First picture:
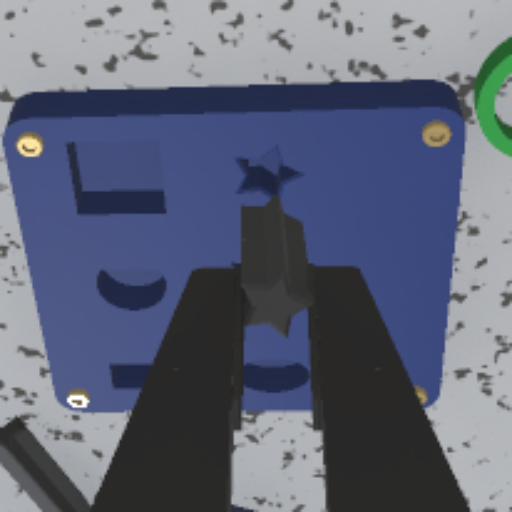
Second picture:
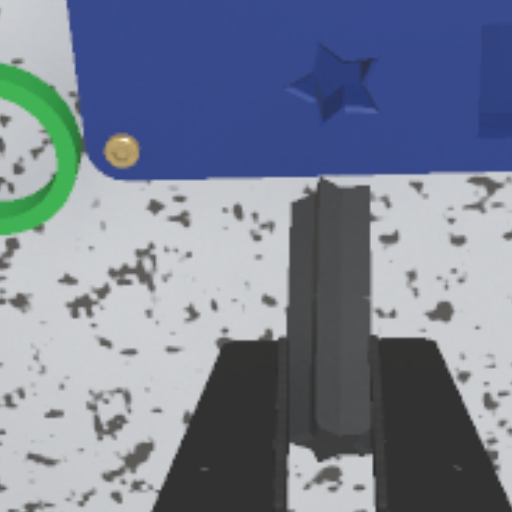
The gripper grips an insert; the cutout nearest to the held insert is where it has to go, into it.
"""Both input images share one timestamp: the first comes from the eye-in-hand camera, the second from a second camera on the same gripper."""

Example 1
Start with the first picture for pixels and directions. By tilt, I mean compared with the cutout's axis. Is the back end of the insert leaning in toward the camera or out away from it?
toward

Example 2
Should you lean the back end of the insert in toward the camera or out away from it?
away

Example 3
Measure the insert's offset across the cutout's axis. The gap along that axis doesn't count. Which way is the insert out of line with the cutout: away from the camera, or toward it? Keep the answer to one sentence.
It is out of line toward the camera.

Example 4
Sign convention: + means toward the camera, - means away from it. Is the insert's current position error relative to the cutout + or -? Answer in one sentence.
The error is +.
